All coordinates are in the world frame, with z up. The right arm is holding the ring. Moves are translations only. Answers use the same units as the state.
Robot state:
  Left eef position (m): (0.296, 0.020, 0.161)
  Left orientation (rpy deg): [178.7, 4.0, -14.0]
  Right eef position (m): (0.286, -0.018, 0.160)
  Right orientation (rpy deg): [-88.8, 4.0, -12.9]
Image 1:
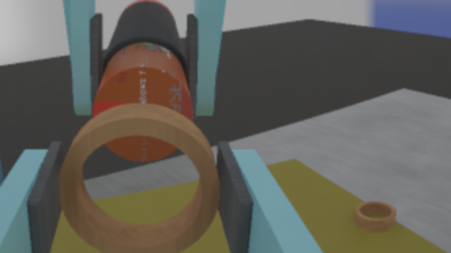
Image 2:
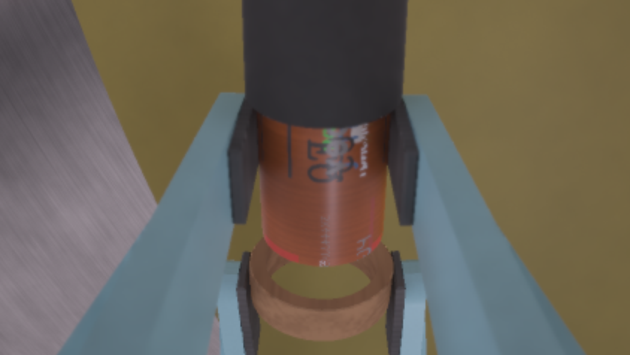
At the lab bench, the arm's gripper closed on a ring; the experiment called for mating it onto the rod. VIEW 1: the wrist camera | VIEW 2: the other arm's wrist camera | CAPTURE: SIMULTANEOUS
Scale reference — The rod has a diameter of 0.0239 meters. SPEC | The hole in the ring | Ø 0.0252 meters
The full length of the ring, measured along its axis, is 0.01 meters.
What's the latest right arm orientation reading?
[-88.8, 4.0, -12.9]
